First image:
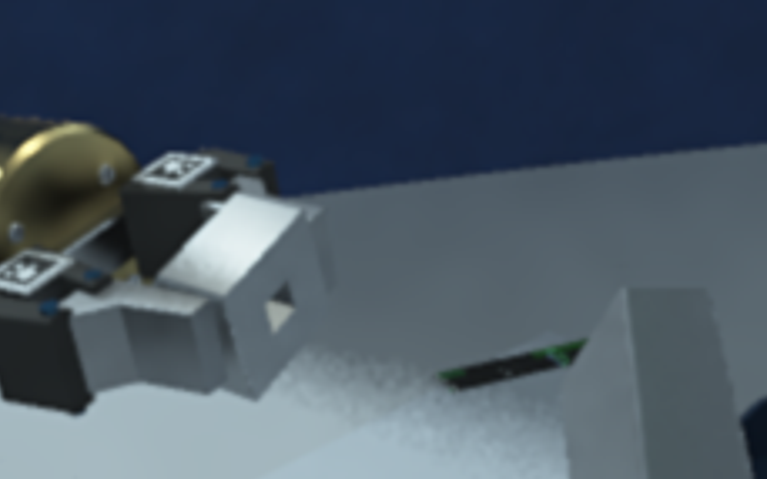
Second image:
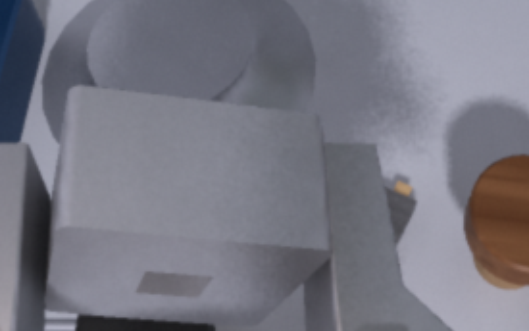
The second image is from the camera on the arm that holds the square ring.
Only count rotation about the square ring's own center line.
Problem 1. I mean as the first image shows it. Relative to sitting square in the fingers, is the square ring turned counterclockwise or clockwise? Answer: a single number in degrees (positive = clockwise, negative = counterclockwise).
-11.7

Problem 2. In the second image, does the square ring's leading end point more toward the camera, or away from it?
Away
